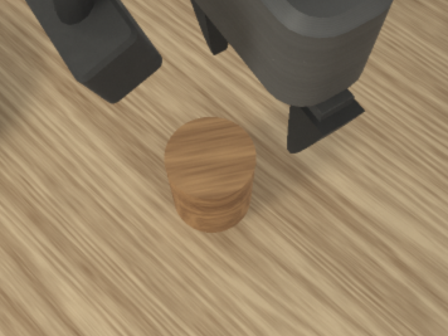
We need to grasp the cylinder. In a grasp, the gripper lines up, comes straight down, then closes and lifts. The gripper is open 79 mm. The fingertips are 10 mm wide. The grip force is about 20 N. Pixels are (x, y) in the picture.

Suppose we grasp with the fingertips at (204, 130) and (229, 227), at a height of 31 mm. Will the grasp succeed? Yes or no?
Yes
